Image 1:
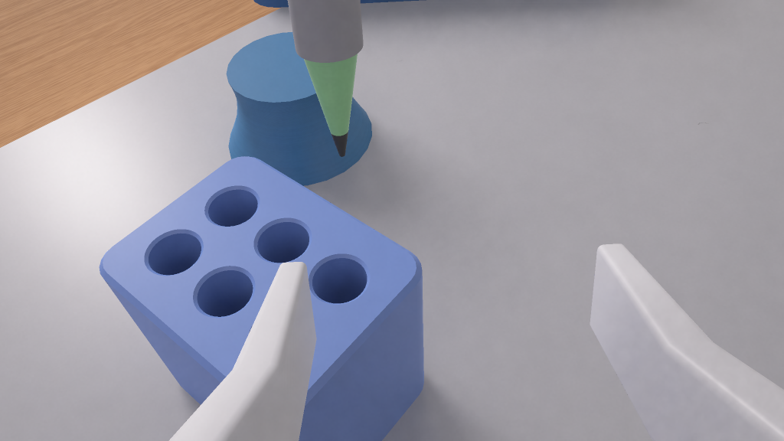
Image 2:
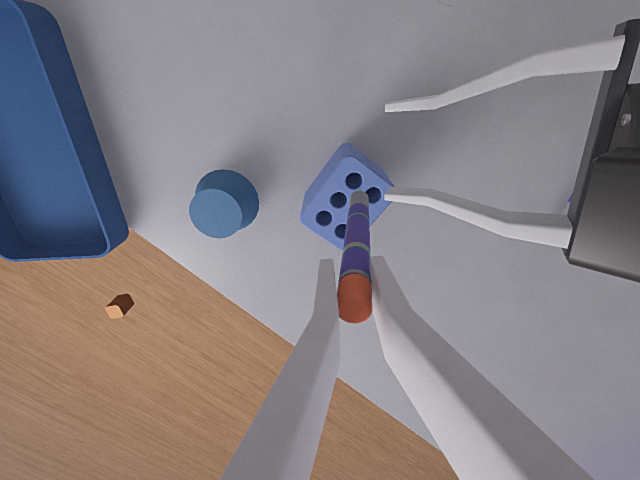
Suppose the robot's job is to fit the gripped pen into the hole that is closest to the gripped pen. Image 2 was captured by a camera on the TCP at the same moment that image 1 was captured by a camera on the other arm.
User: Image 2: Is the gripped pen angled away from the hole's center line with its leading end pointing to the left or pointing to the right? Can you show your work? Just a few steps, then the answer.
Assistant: Leading end at (359, 189)
50 mm back along its center line: (358, 219)
If it were straight, that would be at (370, 220)
The difference has a component of 11.2 px to the left
At about 2.22 px/mm, that's 11.2 / 2.22 = 5.0 mm
Its back end leans asin(5.0 / 50) = 6° that way, so its leading end points to the right
Answer: Right
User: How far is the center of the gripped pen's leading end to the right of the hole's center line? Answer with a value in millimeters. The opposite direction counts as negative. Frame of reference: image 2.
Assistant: 1.8
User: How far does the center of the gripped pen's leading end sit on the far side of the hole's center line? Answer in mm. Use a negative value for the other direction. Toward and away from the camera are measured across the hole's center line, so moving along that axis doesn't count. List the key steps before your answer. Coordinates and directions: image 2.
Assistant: Image 2: leading end at (359, 189), hole at (354, 181)
Image 1: leading end at (342, 155), hole at (339, 278)
Let g be the gap along the axis, d the offset away from image 2's camera, and s the offset to the right in image 2
s ≈ 1.8 mm
In image 2 it looks 5.6 mm out along the axis: 0.27 g + 0.96 d - 0.01 s = 5.6
In image 1 it looks 20.4 mm out along the axis: 0.58 g - 0.06 d - 0.81 s = 20.4
Solving: g = 37.2 mm, d = -4.6 mm
Answer: -4.6
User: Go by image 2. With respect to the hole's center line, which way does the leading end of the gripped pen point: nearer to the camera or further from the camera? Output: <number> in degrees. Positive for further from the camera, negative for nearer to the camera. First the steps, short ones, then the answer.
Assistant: Leading end at (359, 189)
50 mm back along its center line: (358, 219)
If it were straight, that would be at (370, 220)
The difference has a component of 4.2 px nearer to the camera
At about 2.03 px/mm, that's 4.2 / 2.03 = 2.1 mm
Its back end leans asin(2.1 / 50) = 2° that way, so its leading end points further from the camera
Answer: 2
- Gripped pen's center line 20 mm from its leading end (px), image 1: (329, 46)
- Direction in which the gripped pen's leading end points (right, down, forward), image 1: [0.04, 0.73, 0.69]
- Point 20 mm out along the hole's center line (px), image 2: (356, 189)
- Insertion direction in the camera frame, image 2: [0.02, -0.43, 0.91]
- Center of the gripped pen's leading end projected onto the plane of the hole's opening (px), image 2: (354, 174)
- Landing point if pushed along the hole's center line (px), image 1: (361, 279)
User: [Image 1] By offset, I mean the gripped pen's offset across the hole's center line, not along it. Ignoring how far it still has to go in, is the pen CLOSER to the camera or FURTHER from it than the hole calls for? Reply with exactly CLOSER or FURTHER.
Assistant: CLOSER
